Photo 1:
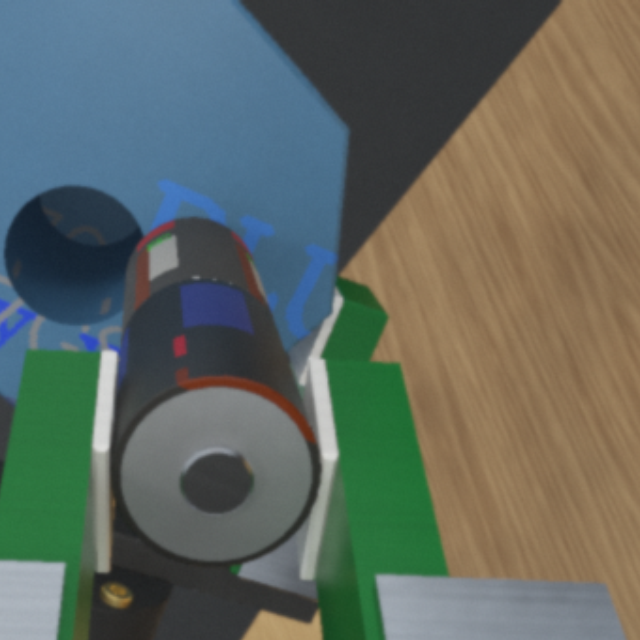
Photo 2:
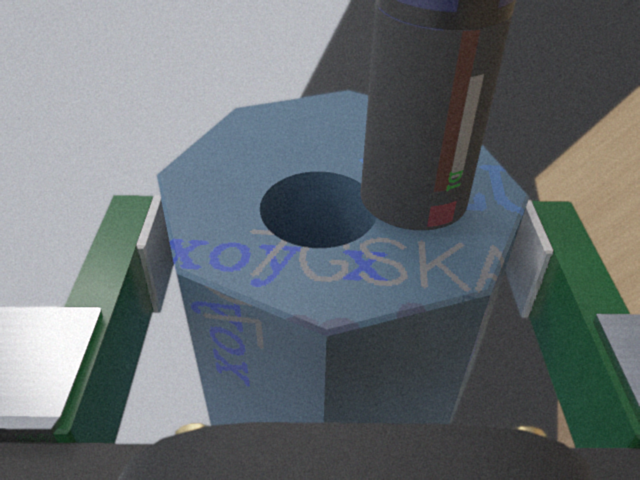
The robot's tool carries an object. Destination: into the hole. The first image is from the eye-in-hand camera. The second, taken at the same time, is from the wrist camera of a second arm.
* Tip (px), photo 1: [191, 281]
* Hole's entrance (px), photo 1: [75, 257]
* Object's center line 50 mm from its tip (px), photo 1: [208, 413]
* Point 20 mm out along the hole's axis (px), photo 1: [62, 302]
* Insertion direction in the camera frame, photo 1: [0.02, -0.43, 0.90]
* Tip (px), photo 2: [413, 197]
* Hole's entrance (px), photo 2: [318, 207]
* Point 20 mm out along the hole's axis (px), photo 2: [320, 102]
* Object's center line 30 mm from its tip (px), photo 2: [440, 24]
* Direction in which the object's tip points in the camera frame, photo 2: [-0.02, 0.75, 0.66]
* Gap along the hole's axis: 0.5 mm
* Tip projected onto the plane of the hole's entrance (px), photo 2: [413, 200]
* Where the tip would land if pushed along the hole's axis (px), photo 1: [191, 280]
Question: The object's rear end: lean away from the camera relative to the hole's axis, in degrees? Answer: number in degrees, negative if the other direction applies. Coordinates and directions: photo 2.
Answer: 2
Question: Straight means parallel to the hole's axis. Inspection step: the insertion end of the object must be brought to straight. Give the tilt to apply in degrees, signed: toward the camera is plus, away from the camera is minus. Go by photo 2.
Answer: -2°
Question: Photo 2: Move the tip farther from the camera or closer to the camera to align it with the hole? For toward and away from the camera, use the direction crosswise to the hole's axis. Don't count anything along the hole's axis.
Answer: Closer
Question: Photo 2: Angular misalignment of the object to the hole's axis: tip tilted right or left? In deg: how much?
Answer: 0°
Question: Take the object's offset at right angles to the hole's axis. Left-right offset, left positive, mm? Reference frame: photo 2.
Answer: -15.9 mm
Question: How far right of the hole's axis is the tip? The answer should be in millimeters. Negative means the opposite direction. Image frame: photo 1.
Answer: 16.4
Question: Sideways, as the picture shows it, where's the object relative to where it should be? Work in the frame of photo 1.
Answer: Too far right
